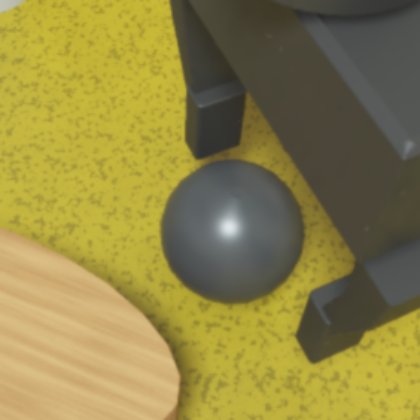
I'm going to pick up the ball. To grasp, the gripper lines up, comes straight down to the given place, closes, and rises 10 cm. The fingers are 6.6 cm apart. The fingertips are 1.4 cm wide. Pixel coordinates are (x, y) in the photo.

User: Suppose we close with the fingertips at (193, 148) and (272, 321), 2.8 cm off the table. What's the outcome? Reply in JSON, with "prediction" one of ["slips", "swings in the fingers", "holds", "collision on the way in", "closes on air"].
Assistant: {"prediction": "holds"}
